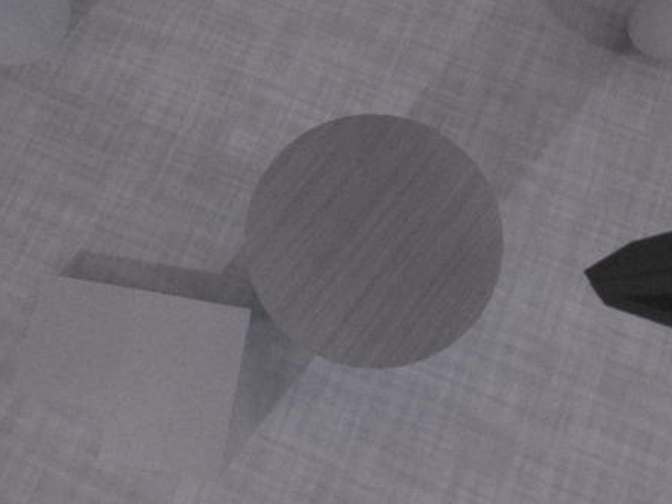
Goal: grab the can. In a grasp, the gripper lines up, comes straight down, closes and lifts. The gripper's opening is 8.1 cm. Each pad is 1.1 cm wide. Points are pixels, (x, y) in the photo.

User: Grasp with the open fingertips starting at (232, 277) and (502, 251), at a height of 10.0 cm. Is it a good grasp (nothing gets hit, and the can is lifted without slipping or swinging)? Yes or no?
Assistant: Yes
